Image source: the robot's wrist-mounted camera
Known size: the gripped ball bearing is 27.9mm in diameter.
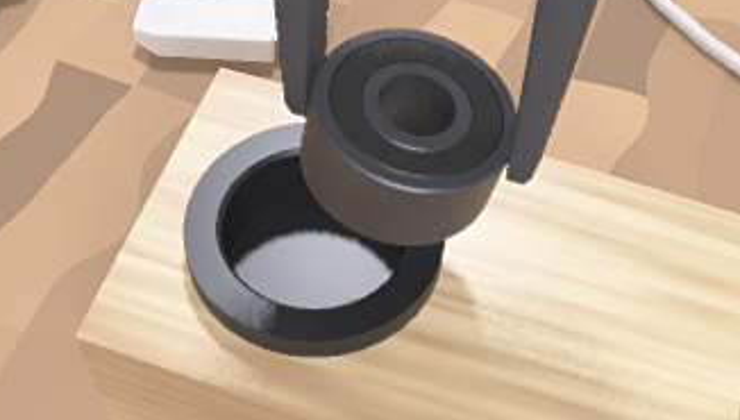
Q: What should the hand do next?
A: Tilt the gripped ball bearing's rear end 9° left, pivoting on its bottom. Move the gripped ball bearing 11.8 mm left. Then slide it straight in.
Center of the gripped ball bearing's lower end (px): [397, 160]
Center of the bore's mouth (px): [314, 224]
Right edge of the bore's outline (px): [407, 228]
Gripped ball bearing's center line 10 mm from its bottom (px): [413, 117]
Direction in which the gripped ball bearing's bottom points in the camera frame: [-0.10, 0.52, 0.85]
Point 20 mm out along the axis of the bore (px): [313, 143]
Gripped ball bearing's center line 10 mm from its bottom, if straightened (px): [402, 115]
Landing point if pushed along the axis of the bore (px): [391, 225]
